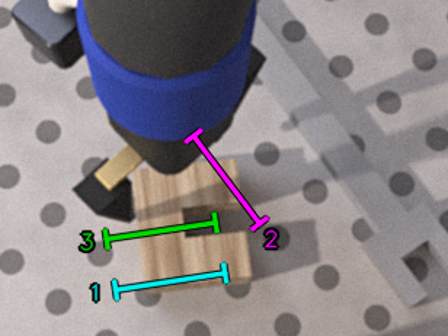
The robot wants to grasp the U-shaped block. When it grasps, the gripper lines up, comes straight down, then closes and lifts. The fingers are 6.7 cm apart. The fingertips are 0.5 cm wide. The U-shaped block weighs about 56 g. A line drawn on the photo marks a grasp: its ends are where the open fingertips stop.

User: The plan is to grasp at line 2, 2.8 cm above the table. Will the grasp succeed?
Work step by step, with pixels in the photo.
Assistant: Open fingertips: [193, 136] and [259, 223]
Way in: clear.
Between the pads: nothing. They close 0.5 cm short of it.
Answer: No.
